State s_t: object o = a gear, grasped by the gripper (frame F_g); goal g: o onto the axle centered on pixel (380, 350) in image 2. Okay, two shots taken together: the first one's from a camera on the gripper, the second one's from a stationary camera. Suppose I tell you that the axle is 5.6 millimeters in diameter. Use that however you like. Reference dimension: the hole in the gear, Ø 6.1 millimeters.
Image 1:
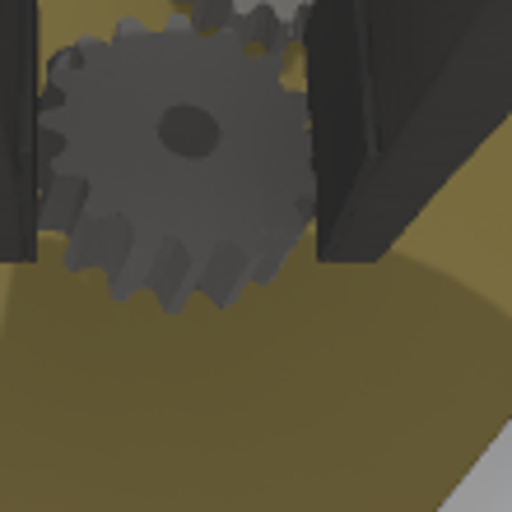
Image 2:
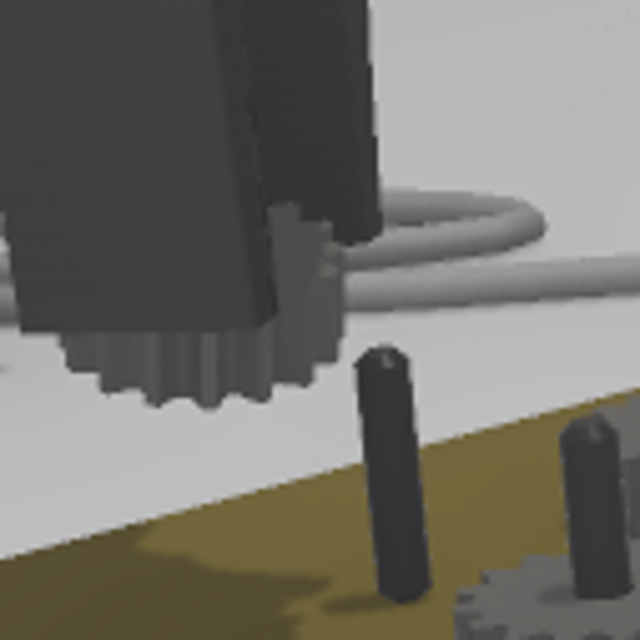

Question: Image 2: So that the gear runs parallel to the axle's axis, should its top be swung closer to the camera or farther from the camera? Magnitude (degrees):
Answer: 14 degrees farther
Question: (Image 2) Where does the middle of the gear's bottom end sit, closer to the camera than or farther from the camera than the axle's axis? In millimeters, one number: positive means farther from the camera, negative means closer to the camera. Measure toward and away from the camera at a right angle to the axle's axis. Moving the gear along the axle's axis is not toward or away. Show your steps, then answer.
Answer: Image 2: bottom at (201, 339), axle at (380, 350)
Image 1: bottom at (163, 187), axle at (72, 65)
Let g be the gap along the axis, d the offset away from image 2's camera, and s the offset to the right in image 2
s ≈ -17.3 mm
In image 2 it looks 2.9 mm out along the axis: 0.97 g + 0.25 d + 0.01 s = 2.9
In image 1 it looks 8.9 mm across the axis (right is positive): -0.93 d - 0.37 s = 8.9
Solving: g = 3.9 mm, d = -2.7 mm
=> -2.7
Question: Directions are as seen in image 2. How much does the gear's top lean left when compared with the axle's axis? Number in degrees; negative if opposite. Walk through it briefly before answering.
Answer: Bottom at (201, 339)
10 mm back along its center line: (201, 248)
If it were straight, that would be at (190, 240)
The difference has a component of 10.5 px right
At about 10.4 px/mm, that's 10.5 / 10.4 = 1.0 mm
Its top leans asin(1.0 / 10) = 6° that way, so its bottom points left
=> -6
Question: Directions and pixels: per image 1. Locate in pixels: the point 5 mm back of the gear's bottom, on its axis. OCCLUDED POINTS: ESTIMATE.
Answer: (176, 159)
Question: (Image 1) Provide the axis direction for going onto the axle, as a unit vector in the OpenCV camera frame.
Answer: [0.01, 0.33, 0.94]
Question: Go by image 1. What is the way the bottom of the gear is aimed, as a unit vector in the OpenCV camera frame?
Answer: [-0.18, 0.49, 0.85]
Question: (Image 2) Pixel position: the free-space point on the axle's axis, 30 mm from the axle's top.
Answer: (350, 54)
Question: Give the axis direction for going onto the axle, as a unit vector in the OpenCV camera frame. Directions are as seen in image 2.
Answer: [0.08, 0.98, 0.19]
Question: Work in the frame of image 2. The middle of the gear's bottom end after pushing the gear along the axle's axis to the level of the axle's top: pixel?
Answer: (205, 377)
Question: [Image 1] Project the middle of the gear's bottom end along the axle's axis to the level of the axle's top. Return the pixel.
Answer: (161, 201)
